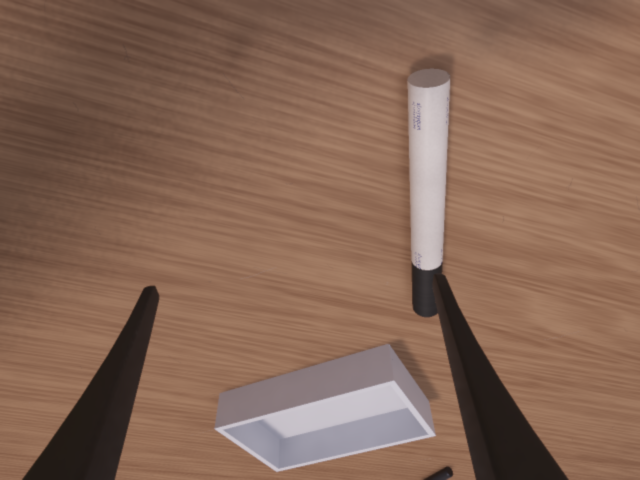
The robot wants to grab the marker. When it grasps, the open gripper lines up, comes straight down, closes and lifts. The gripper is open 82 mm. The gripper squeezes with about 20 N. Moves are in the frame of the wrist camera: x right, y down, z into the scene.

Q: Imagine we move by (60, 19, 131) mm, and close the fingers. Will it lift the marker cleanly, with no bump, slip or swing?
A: Yes.

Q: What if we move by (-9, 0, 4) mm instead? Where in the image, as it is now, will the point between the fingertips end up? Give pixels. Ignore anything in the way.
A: (266, 284)

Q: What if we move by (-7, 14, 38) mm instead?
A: (282, 311)
